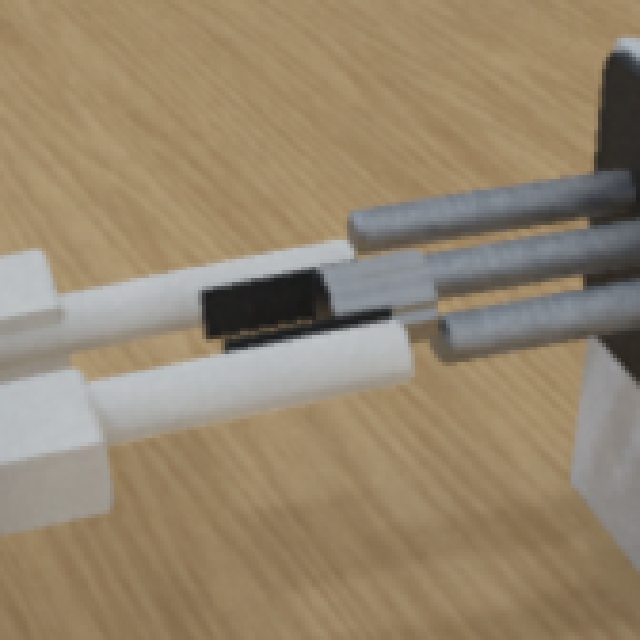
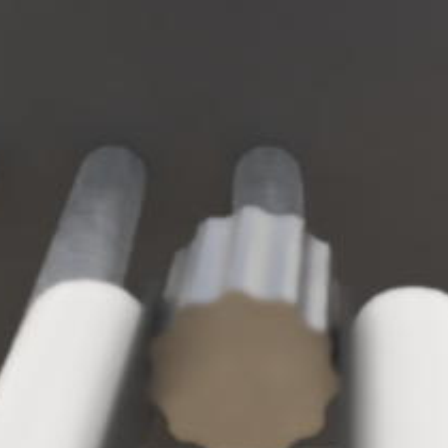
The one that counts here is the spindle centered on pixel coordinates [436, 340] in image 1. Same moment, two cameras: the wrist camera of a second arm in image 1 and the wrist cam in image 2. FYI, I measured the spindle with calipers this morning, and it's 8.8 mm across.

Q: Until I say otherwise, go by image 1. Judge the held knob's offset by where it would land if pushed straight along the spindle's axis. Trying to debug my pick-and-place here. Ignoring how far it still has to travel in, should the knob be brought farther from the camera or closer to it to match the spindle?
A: Farther

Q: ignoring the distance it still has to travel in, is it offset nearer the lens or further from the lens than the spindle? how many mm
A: nearer the lens, 4 mm

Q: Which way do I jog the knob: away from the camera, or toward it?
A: away

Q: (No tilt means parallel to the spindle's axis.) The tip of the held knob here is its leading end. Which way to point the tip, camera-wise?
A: Away from the camera.

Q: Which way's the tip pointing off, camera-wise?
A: Toward the camera.

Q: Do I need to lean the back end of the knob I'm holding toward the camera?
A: Yes.

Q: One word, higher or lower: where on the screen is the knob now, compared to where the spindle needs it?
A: higher

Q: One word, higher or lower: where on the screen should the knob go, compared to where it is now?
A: lower
